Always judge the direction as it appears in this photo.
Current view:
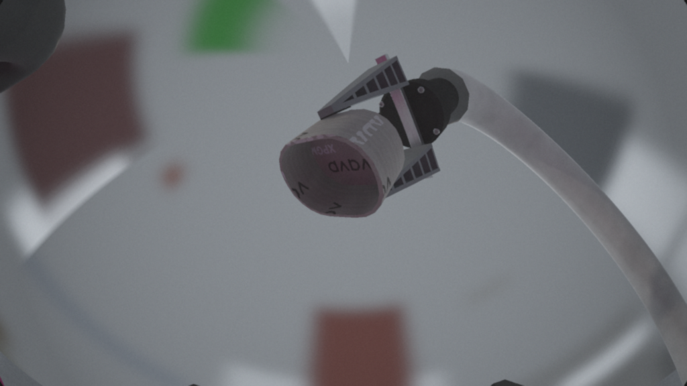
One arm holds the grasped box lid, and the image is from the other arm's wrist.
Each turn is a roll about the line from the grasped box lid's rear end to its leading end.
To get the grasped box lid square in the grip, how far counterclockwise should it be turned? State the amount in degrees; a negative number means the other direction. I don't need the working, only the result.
+8
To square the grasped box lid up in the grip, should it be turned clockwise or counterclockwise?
counterclockwise
